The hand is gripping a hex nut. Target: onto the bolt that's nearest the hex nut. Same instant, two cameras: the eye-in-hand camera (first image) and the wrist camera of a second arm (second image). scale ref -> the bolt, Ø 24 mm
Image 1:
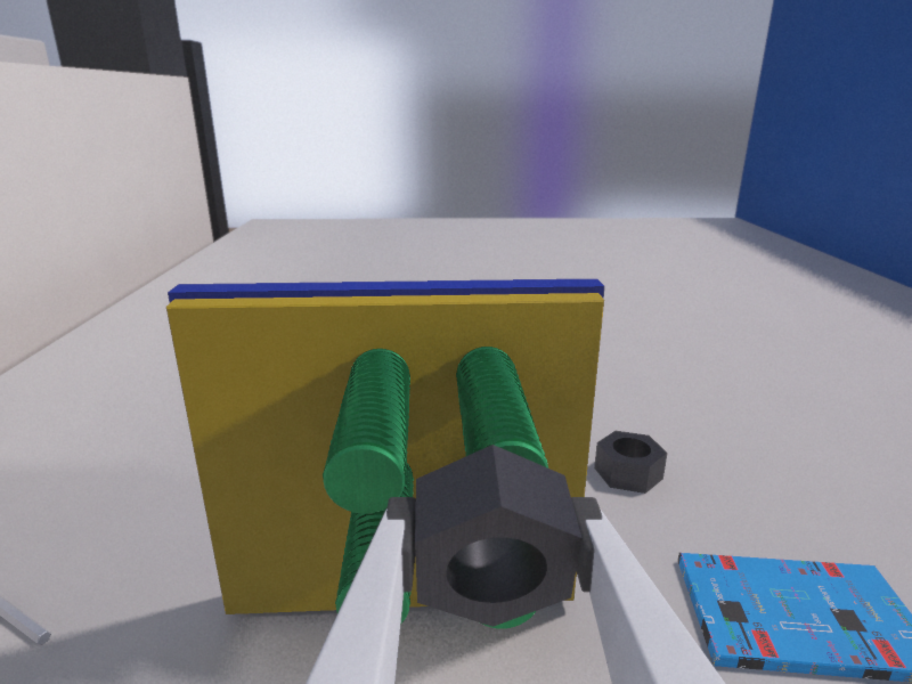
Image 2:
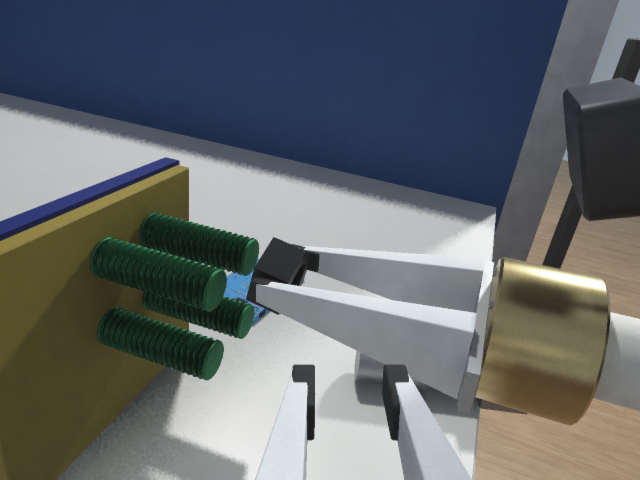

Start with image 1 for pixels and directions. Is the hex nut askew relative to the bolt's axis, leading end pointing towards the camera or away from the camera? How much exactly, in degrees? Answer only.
9.4 degrees towards
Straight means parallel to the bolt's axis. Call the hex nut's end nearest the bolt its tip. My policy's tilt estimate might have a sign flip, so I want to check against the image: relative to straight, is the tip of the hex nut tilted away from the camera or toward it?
The tip is tilted toward the camera.
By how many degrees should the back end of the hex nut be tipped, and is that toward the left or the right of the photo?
2.3°, toward the right.
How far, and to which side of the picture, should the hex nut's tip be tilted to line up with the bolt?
2.3° to the left
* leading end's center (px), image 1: (489,506)
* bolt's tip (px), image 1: (509,477)
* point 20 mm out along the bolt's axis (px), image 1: (520,524)
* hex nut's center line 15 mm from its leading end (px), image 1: (494,552)
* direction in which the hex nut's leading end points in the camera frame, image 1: [-0.04, -0.53, 0.85]
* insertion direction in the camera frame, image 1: [-0.05, -0.38, 0.92]
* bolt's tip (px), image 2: (251,257)
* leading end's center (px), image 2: (264,268)
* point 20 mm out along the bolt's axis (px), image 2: (282,266)
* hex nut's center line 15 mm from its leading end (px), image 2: (287,279)
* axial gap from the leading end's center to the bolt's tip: 11.9 mm
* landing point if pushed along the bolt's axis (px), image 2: (246,263)
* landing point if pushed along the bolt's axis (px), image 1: (484,480)
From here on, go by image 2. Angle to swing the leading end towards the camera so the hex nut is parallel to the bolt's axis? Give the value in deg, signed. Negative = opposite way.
-4.7
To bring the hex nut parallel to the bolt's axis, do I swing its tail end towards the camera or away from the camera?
towards
